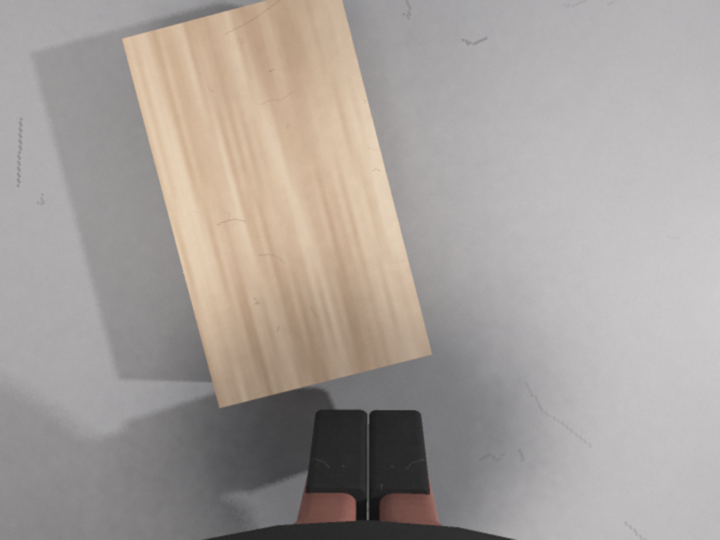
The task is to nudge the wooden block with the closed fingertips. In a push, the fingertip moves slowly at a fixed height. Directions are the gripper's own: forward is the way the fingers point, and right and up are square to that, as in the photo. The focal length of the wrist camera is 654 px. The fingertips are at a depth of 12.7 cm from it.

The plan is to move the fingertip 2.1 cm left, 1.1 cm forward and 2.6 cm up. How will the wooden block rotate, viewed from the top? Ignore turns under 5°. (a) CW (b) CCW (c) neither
a
